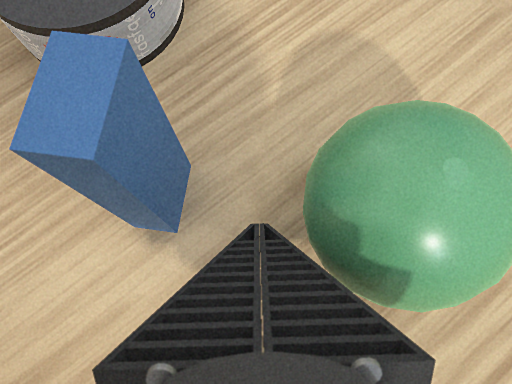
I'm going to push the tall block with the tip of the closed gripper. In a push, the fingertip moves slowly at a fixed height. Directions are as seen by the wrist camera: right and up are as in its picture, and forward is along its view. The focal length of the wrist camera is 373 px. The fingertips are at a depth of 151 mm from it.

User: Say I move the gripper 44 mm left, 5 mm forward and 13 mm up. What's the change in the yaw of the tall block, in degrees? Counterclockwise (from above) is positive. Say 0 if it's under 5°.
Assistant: -43
